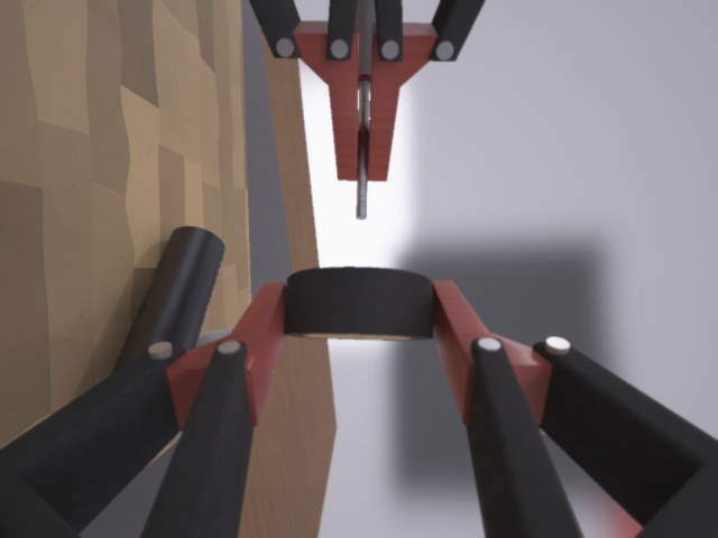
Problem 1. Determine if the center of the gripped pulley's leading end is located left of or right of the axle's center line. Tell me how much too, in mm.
0.0 mm
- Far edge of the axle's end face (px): [361, 220]
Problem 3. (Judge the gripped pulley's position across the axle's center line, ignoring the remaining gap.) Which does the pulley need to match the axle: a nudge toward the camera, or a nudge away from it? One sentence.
It needs a nudge away from the camera.
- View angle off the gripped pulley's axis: 80 deg
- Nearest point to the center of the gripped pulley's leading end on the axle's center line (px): [359, 282]
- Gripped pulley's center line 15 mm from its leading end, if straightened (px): [358, 327]
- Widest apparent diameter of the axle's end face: 11 px
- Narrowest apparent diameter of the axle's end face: 4 px
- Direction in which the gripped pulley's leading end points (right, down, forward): [0.03, -0.98, 0.21]
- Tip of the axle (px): [361, 218]
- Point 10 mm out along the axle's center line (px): [360, 246]
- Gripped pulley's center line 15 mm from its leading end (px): [358, 327]
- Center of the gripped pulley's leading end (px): [359, 280]
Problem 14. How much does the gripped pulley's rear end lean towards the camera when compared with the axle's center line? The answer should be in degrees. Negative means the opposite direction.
0
